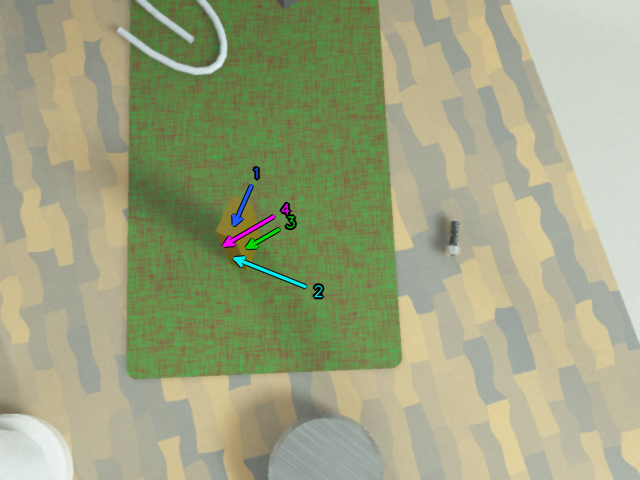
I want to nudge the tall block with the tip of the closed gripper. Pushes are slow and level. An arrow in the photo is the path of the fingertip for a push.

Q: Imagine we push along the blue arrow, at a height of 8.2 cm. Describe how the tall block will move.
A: It starts to tip over.
